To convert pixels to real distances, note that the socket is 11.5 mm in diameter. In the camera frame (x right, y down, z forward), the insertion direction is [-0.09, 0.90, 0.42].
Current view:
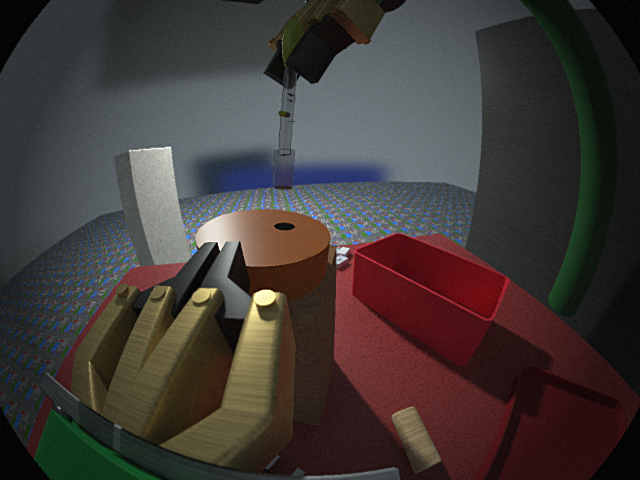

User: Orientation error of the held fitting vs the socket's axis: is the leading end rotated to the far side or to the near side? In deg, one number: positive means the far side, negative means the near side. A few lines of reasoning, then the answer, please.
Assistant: If it were straight, the held fitting would be seen about 78° from end-on
It's seen about 77° from end-on
Its back end leans 78 - 77 = 1° to the near side, so its leading end points to the far side
=> 1

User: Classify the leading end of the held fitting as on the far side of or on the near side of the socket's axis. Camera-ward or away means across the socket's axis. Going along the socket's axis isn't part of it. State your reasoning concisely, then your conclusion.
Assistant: Leading end at x=282, y=187, socket at x=284, y=226
Gap along the axis ≈ 21.2 mm
Pushed straight in, it lands at x=281, y=224
Its miss has a component of 1.7 px to the far side
Scale that way ≈ 0.67 px/mm
Offset = 1.7 / 0.67 = 2.5 mm
=> Far side

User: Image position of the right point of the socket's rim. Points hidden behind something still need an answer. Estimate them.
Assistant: x=294, y=226

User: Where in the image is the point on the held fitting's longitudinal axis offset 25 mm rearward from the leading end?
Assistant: x=285, y=140

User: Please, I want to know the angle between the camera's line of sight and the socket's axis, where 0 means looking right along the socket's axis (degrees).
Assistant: 68

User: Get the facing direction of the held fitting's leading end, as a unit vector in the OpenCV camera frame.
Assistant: [-0.09, 0.90, 0.43]

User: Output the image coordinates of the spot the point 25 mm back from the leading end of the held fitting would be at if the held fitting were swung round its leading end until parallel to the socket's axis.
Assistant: x=285, y=140

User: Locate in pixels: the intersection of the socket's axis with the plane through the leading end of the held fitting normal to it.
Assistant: x=286, y=188
